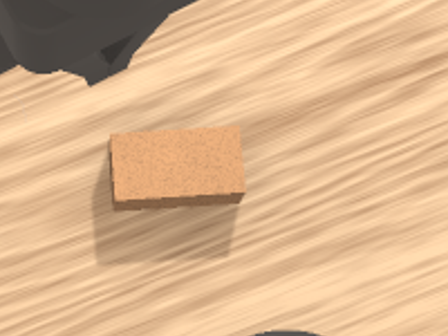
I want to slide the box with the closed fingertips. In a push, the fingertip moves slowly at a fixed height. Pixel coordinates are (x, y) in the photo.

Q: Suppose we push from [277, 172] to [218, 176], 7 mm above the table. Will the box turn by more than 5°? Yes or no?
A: No
